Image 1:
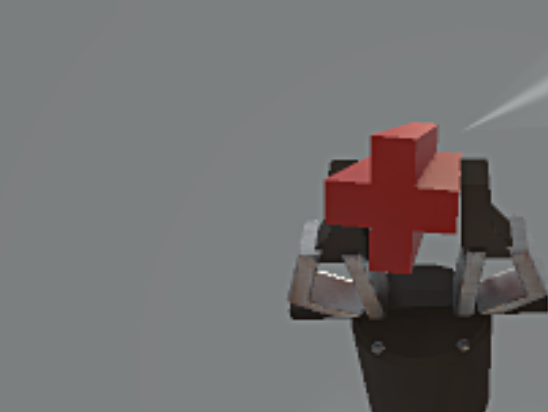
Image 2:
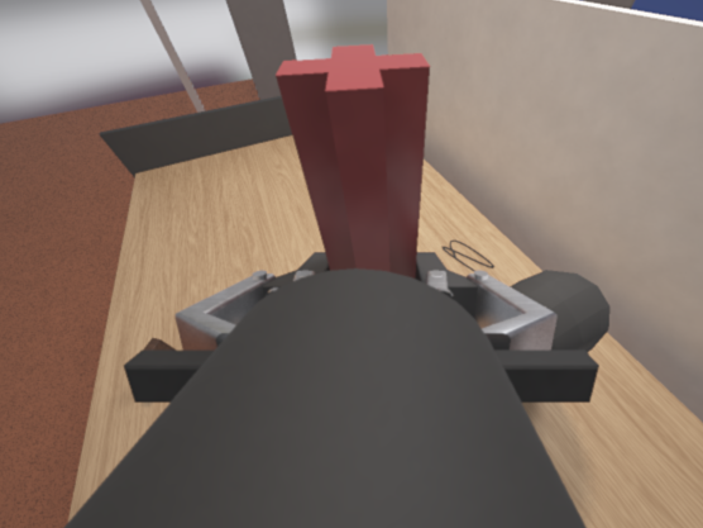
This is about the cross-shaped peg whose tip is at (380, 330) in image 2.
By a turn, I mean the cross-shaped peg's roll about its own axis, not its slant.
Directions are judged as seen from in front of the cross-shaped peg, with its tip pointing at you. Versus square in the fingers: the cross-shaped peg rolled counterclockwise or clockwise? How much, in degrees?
clockwise, 5.6°
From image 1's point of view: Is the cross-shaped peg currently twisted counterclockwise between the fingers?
no
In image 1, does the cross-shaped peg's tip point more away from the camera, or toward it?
toward
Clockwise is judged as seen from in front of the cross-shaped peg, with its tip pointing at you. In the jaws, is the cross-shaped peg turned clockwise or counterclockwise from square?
clockwise
